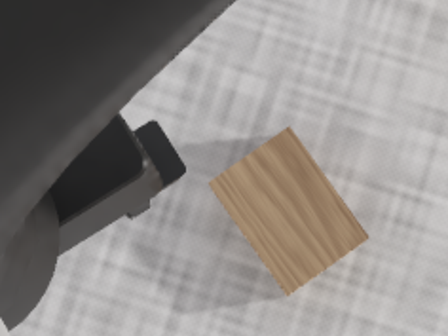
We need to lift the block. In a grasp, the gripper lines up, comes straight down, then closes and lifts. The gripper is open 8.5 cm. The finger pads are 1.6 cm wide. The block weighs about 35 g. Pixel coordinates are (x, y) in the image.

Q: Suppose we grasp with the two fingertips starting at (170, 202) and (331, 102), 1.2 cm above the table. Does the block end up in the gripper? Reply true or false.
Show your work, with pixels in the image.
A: Way in: clear.
The fingers overlap it by 1.0 cm from their tips.
Width at the pads: 4.3 cm
Once gripped, the pads press on it head-on.
Weight: about 35 g
Center of mass: (288, 212), 2.8 cm horizontally from the middle of where it's gripped
The pads can hold that.
Answer: true
